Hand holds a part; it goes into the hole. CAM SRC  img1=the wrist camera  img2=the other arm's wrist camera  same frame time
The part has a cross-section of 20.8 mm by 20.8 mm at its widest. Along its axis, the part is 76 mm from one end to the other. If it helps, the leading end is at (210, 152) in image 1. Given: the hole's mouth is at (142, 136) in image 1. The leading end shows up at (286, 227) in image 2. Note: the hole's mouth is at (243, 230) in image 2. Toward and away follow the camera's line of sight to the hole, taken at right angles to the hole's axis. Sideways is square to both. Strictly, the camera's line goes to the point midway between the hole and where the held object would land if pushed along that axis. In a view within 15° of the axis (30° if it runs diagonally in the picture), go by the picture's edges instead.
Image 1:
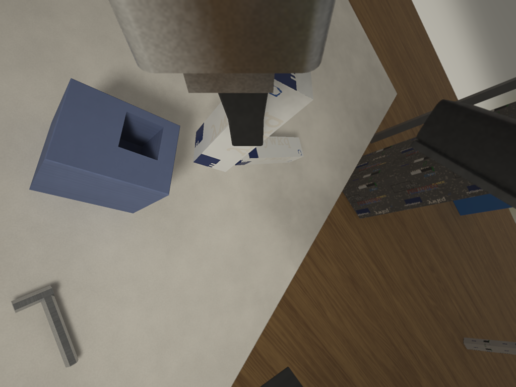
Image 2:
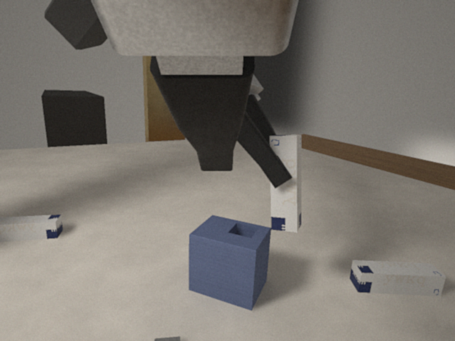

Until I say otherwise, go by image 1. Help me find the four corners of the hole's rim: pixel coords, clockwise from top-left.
(126, 111), (163, 127), (157, 160), (118, 146)
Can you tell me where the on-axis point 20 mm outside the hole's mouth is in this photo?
(157, 121)
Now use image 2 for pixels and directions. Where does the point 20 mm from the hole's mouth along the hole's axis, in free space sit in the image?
(244, 209)
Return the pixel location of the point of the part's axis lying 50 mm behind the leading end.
(286, 167)
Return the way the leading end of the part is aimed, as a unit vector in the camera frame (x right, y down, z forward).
[0.04, 0.99, 0.14]
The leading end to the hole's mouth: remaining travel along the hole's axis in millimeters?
11.4 mm
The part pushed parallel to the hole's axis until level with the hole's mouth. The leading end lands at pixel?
(285, 239)
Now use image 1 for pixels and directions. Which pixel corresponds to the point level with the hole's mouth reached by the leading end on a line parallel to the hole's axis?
(201, 158)
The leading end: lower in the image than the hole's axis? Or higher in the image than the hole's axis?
Lower
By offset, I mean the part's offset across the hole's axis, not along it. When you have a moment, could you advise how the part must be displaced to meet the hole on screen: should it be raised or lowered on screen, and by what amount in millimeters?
Raised, 29.4 mm
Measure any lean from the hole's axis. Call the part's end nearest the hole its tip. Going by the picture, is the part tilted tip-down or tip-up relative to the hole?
tip-down
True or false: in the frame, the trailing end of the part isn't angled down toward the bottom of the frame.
True
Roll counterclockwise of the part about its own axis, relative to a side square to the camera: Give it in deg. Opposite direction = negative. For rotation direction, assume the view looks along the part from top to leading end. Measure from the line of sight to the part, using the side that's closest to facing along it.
+33
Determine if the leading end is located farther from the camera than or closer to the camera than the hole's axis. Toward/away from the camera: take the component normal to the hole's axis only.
Farther
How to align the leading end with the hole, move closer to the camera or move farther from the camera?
Closer
